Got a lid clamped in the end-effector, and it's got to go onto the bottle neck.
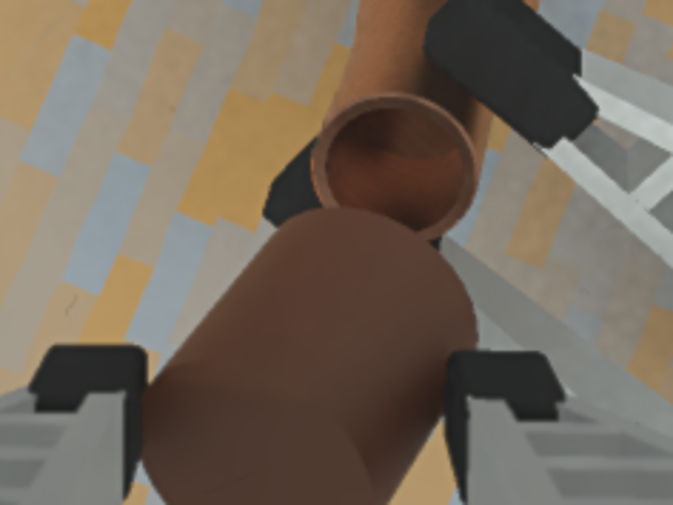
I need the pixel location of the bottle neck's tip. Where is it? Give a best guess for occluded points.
(393, 172)
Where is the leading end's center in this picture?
(366, 307)
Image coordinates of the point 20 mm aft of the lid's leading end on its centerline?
(268, 445)
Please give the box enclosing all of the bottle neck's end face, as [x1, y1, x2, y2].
[310, 94, 478, 247]
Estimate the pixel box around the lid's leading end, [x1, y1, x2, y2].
[259, 205, 479, 405]
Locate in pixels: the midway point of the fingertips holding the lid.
(296, 394)
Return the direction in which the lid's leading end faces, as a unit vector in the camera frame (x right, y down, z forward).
[0.44, -0.49, 0.75]
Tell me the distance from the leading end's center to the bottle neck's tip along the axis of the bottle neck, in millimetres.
17.7 mm
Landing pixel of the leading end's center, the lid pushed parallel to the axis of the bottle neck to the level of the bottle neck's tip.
(393, 220)
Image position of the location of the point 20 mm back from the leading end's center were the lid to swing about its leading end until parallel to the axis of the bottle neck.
(330, 429)
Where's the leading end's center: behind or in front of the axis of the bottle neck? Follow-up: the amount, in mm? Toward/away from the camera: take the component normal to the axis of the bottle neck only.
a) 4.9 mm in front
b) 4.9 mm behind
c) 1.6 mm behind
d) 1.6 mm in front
b
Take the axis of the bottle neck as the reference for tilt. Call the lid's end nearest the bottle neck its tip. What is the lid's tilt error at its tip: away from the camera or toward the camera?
The tip is off by 11° toward the camera.
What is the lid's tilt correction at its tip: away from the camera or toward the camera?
The tip needs 11° away from the camera.
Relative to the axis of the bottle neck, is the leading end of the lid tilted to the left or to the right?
Right
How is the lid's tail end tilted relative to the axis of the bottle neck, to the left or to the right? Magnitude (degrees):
Left, 13 degrees
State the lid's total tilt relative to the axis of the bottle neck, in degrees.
17 degrees
